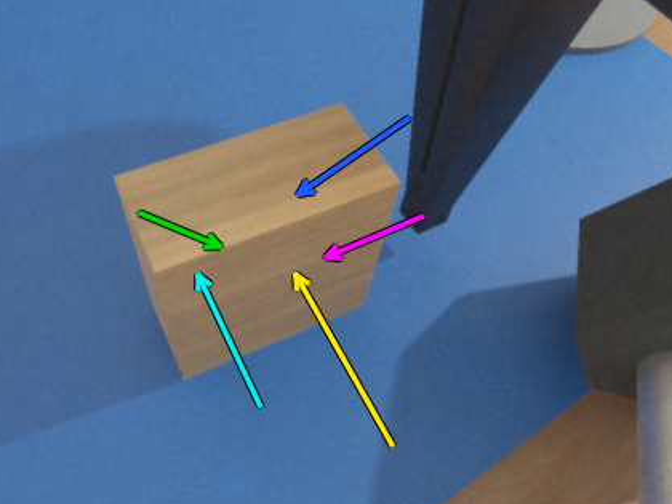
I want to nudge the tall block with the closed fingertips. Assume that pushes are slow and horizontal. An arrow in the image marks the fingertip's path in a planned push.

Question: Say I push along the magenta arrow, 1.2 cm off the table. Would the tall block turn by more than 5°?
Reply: No.
